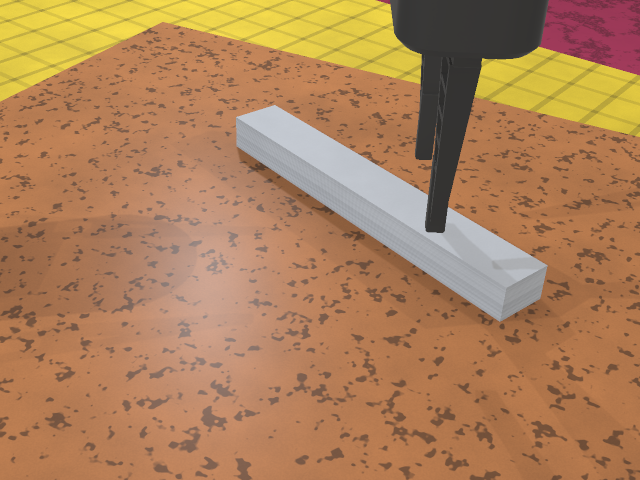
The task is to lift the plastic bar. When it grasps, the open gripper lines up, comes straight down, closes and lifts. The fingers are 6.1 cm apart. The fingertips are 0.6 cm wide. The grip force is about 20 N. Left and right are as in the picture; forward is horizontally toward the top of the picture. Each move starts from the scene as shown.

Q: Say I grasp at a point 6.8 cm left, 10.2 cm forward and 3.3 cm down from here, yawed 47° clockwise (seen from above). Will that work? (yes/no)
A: yes

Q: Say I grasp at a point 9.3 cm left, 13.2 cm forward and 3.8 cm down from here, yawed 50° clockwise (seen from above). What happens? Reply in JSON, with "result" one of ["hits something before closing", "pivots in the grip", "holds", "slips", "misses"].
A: {"result": "holds"}

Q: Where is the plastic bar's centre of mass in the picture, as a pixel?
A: (371, 197)

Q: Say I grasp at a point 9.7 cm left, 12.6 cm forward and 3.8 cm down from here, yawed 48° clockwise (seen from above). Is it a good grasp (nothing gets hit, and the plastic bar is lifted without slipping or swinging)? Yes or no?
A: Yes

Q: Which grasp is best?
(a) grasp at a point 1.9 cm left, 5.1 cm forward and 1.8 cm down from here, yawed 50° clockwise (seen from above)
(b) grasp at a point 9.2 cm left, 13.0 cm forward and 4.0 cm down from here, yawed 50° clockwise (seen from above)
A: (b)

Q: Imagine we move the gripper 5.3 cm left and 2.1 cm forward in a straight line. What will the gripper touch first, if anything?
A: Nothing

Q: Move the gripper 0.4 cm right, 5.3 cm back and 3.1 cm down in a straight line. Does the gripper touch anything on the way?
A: Yes.

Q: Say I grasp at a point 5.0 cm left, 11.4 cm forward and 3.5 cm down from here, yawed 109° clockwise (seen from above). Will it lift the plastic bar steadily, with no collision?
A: No

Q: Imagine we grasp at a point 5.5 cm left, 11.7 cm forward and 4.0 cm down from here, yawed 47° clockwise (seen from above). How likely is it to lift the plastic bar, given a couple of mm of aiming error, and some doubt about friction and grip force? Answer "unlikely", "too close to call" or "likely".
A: unlikely

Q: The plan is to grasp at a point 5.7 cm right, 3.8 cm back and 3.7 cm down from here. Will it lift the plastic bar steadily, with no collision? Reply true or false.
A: false

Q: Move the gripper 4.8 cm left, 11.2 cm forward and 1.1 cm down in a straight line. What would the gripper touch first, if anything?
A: Nothing

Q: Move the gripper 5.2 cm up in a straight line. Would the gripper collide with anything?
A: No

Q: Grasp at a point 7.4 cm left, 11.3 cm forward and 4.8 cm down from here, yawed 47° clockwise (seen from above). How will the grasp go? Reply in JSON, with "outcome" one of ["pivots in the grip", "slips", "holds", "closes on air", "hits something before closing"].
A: {"outcome": "hits something before closing"}
